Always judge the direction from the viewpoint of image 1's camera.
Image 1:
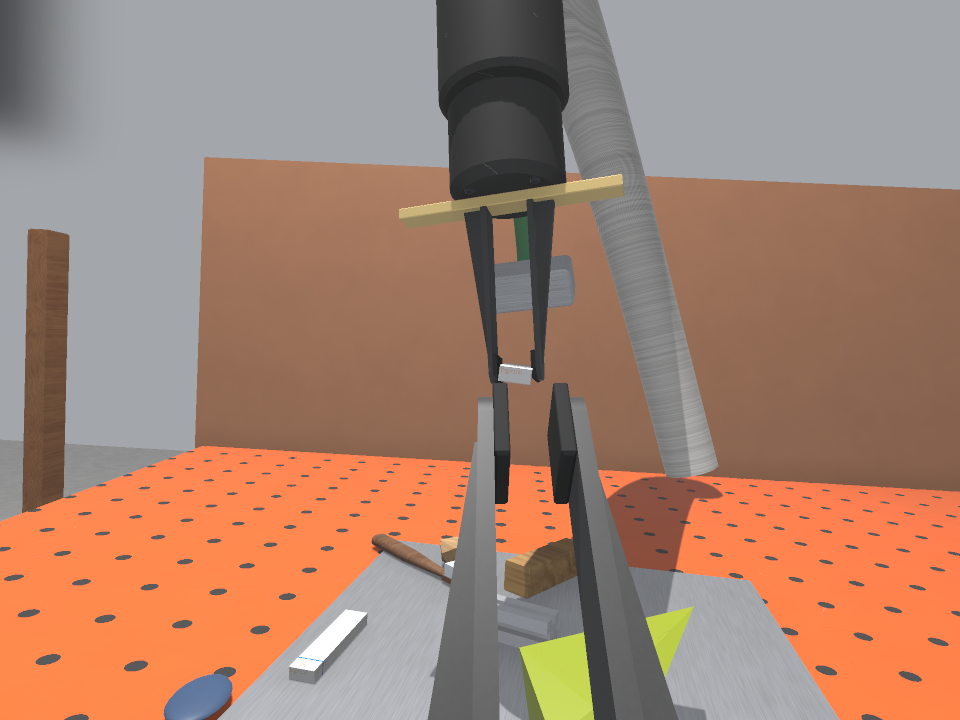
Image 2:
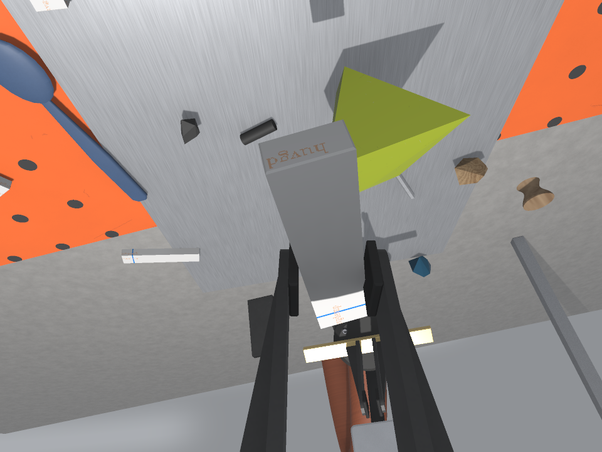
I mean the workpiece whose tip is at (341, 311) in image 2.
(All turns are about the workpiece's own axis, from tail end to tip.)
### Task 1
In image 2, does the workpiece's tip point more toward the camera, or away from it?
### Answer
Away

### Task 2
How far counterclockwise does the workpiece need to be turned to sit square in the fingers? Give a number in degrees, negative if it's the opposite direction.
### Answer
12.7

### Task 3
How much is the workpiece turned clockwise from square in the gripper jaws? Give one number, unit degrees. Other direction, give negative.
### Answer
12.7
